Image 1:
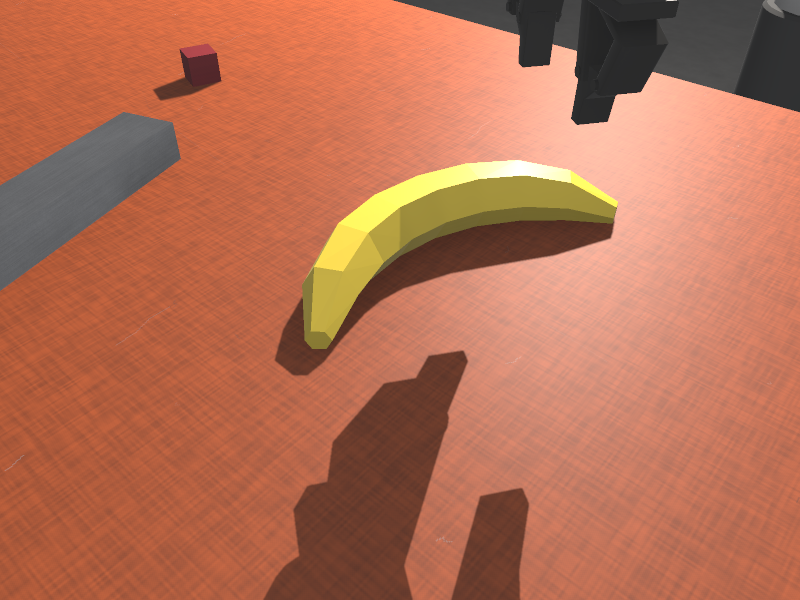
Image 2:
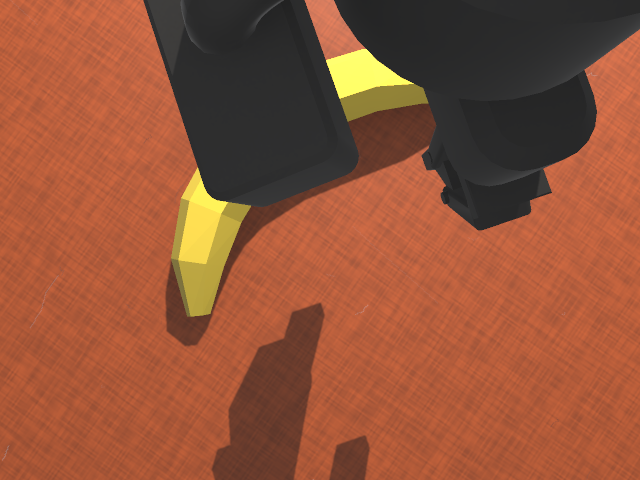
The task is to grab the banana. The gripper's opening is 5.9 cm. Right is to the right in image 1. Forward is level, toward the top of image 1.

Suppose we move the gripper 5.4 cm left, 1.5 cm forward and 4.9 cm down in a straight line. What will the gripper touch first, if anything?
Nothing
